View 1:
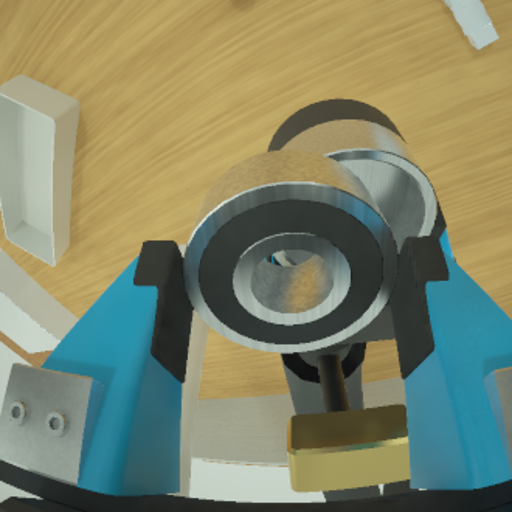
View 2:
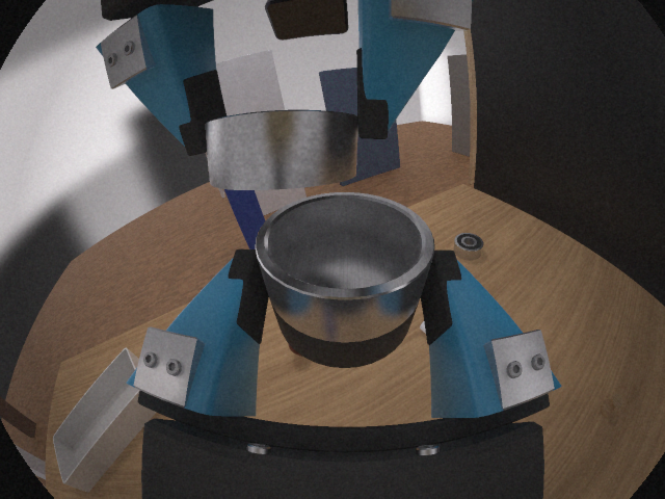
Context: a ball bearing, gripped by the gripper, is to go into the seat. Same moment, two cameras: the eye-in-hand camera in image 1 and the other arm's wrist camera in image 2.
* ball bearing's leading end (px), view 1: (287,238)
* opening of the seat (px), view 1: (353,227)
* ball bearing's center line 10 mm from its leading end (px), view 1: (290,262)
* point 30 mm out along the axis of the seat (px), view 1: (372,308)
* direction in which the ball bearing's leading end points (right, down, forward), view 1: [-0.07, -0.51, 0.86]
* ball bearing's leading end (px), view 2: (282,172)
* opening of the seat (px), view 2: (345,228)
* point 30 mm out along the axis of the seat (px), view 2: (345,127)
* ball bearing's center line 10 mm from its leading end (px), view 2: (282,141)
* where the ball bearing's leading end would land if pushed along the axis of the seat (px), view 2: (287,212)
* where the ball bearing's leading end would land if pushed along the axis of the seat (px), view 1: (286,203)
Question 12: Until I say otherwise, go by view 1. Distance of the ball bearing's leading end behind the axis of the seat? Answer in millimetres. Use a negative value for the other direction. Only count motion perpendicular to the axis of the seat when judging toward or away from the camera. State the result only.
-13
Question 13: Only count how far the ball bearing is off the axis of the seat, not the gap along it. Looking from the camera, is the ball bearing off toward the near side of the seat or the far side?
Near side
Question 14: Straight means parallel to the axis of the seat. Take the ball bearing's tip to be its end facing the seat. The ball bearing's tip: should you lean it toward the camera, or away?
toward
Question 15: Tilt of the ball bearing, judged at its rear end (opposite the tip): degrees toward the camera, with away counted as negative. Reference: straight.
10°
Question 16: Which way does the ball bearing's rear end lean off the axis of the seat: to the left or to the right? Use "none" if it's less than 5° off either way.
none
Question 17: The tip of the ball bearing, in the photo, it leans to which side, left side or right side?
left
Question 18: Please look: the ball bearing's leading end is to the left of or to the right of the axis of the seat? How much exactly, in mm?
18 mm left
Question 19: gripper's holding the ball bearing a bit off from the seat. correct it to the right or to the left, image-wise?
to the right
